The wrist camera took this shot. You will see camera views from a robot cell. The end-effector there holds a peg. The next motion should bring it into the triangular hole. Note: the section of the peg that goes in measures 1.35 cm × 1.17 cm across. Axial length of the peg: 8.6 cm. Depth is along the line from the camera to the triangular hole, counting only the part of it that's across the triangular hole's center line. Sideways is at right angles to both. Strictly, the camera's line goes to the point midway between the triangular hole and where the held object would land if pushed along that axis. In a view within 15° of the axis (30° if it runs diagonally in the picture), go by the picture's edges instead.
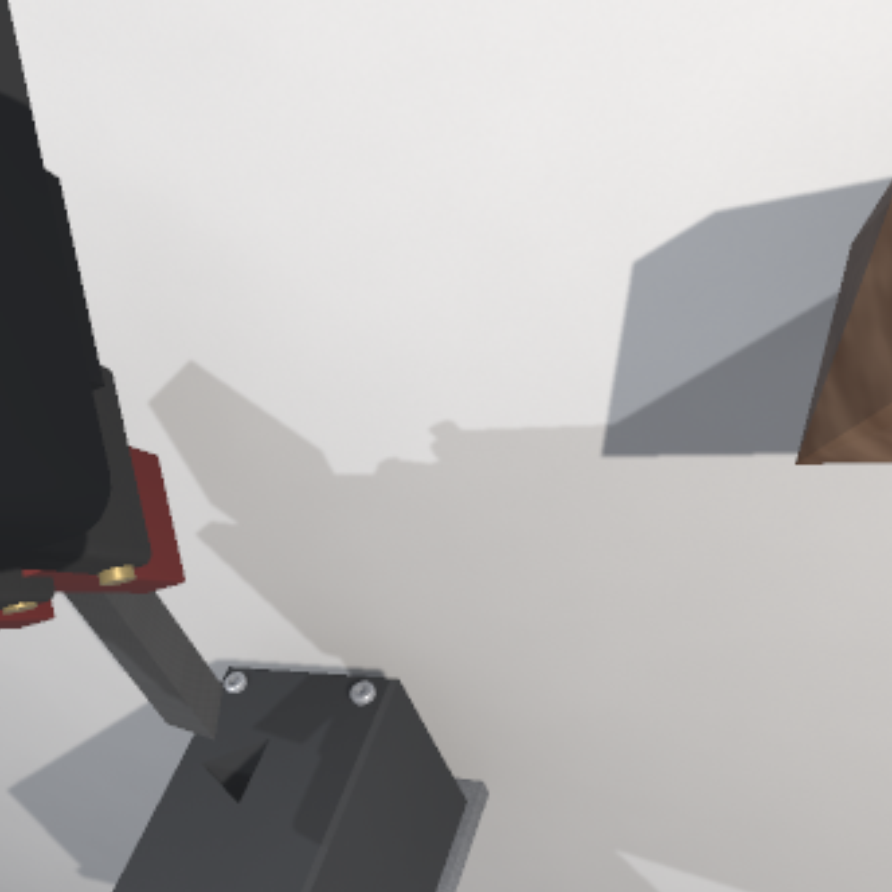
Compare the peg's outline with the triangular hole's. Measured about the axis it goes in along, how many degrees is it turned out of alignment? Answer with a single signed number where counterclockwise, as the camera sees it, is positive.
+20 degrees
